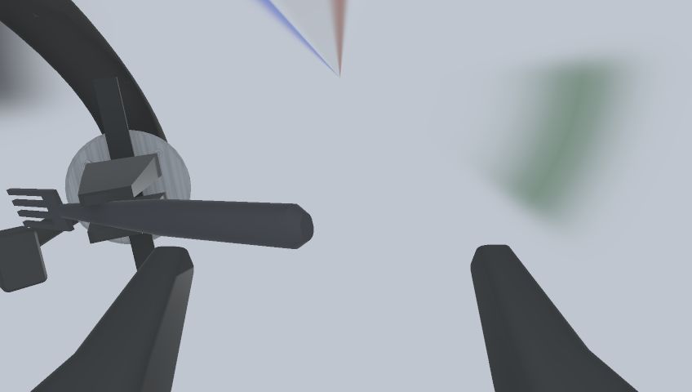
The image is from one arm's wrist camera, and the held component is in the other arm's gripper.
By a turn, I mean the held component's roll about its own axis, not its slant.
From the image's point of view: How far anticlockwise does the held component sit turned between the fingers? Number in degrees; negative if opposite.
11
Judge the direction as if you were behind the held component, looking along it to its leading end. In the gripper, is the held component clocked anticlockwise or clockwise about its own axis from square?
clockwise
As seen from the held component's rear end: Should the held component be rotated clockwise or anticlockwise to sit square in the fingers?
anticlockwise
